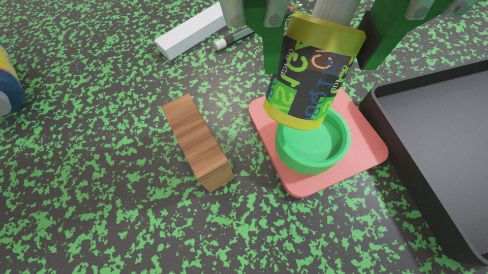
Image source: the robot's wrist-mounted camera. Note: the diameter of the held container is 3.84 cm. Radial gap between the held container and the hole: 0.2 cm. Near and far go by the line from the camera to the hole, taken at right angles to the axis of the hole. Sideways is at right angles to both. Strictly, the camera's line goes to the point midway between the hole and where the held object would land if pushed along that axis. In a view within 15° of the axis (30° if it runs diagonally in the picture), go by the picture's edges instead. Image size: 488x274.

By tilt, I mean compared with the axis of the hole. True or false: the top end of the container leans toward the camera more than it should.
False

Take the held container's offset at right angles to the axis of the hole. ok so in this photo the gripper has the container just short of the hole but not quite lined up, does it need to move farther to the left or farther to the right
farther to the right

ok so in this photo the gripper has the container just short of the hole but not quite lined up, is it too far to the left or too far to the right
too far to the left

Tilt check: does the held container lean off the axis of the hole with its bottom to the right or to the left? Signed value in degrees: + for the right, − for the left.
-1
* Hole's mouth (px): (313, 132)
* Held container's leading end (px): (290, 115)
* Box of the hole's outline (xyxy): [283, 107, 344, 160]
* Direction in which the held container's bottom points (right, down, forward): [-0.23, 0.80, 0.55]
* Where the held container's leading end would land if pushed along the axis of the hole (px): (286, 128)
